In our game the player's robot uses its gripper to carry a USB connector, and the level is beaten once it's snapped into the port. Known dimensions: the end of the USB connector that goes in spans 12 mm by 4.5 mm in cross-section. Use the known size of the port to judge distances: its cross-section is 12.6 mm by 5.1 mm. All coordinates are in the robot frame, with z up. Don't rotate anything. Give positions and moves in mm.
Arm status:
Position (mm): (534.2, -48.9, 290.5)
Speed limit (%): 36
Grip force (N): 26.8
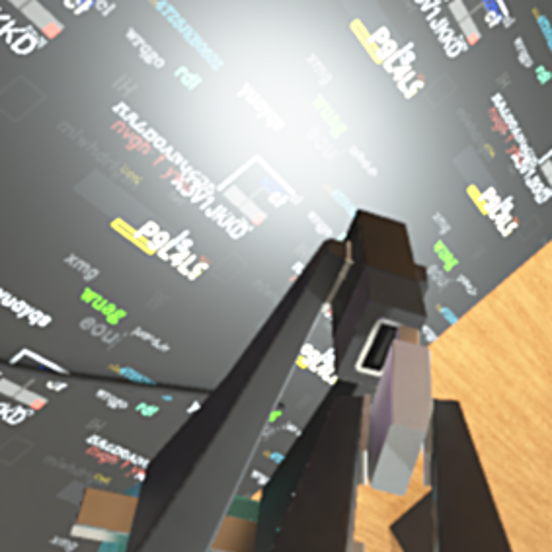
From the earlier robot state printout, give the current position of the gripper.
(534.2, -48.9, 290.5)
